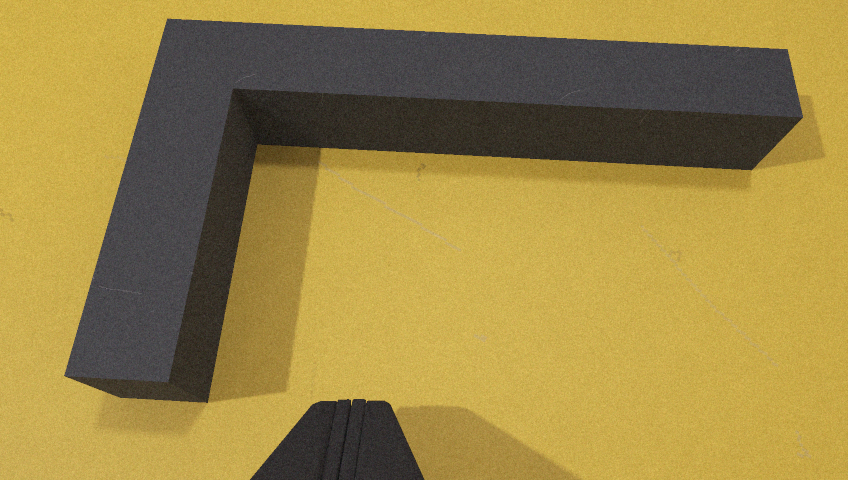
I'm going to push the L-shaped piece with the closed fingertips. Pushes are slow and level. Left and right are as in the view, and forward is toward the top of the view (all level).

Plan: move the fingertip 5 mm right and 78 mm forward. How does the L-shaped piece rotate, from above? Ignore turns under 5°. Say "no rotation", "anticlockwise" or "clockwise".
no rotation
